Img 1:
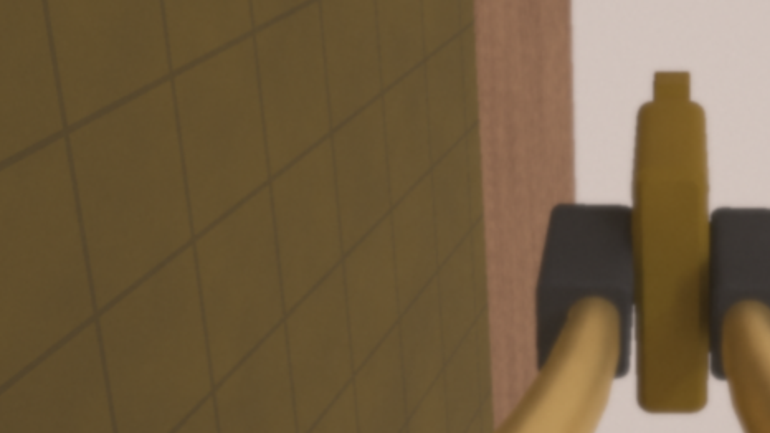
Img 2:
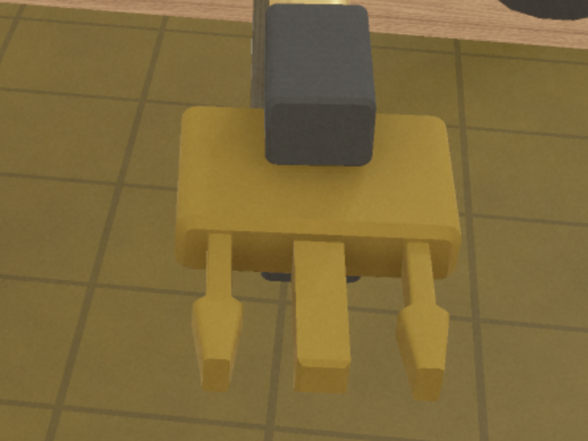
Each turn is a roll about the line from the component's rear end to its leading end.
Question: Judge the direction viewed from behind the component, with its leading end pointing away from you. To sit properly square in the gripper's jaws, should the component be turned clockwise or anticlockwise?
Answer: Clockwise
